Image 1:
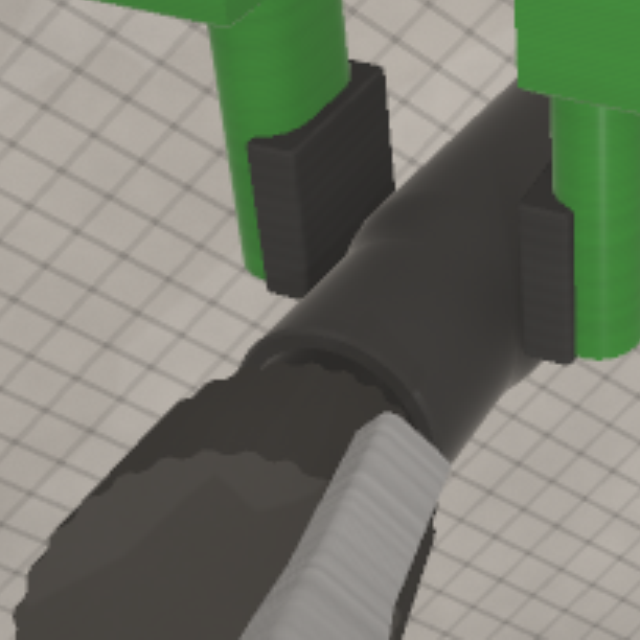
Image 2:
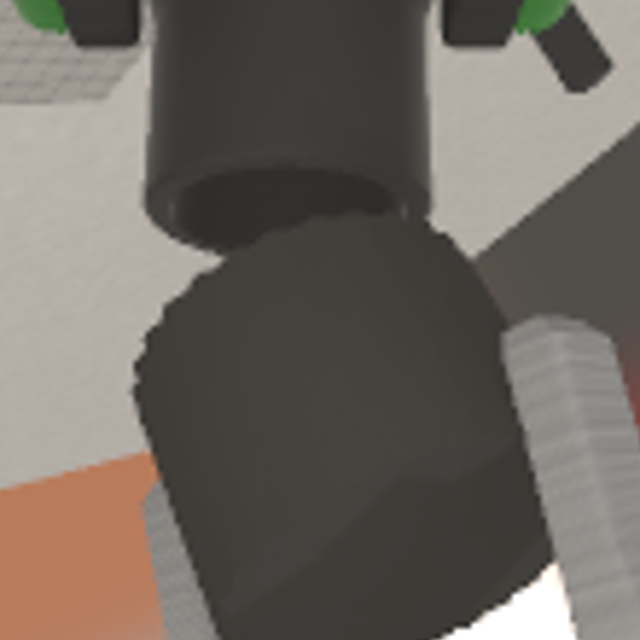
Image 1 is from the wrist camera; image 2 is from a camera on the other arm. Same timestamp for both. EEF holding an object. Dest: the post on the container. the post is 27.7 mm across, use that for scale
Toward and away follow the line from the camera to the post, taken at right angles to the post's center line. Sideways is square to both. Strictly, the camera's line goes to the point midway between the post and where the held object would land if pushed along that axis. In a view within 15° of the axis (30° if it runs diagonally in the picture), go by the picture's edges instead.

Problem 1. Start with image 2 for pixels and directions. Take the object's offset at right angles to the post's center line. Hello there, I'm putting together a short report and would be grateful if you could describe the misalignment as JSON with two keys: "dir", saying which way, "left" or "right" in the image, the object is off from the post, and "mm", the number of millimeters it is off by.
{"dir": "right", "mm": 2.1}
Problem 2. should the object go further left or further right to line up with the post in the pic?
further left
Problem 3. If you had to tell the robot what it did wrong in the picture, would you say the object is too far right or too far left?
I'd say it's too far right.
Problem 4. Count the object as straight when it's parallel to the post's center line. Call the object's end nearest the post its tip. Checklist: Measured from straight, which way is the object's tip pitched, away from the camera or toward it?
The tip is pitched 23° away from the camera.
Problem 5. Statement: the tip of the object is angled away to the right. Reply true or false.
false
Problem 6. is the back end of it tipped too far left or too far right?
right
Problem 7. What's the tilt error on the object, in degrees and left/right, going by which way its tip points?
20° left
